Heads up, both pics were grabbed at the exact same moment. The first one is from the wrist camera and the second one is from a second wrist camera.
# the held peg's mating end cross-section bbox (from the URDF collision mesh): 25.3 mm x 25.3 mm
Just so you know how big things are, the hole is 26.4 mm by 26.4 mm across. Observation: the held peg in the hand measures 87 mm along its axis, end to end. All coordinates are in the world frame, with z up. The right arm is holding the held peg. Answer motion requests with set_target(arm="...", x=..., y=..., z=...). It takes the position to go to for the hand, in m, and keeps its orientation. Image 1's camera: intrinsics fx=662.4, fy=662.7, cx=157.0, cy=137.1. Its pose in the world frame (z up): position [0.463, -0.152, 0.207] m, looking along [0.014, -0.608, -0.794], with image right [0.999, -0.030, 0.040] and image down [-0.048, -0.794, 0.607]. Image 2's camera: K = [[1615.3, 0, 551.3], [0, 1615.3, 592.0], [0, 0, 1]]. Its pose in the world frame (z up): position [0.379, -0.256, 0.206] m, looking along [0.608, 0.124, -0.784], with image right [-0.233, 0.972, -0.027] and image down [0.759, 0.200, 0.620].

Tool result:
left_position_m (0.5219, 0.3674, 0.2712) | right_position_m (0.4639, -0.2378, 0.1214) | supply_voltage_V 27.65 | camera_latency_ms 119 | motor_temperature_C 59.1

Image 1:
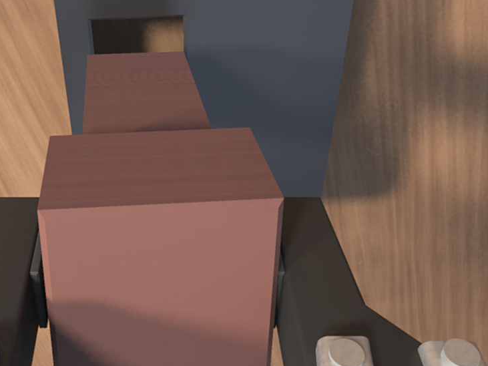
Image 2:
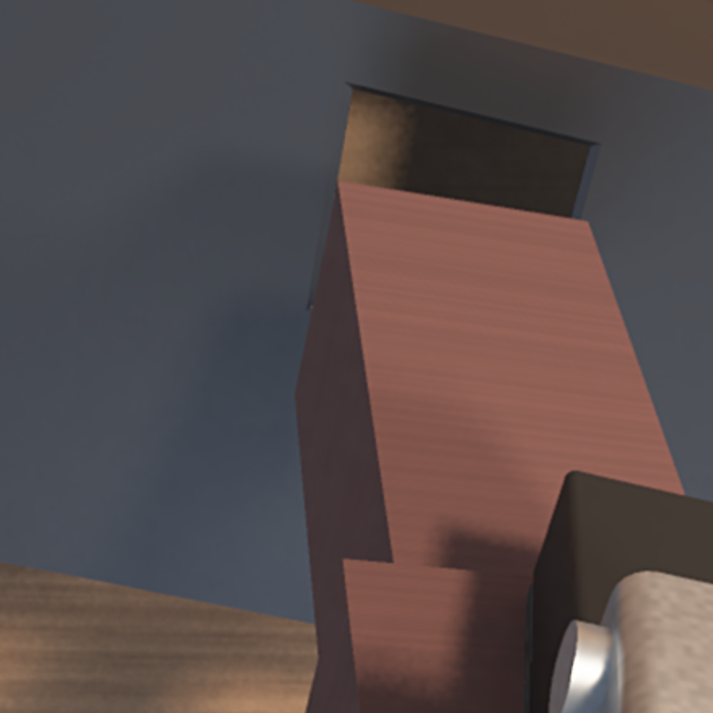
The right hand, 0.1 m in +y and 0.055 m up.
set_target(arm="right", x=0.4639, y=-0.1378, z=0.1764)
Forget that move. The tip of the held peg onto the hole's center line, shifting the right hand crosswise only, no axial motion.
set_target(arm="right", x=0.4650, y=-0.2379, z=0.1214)
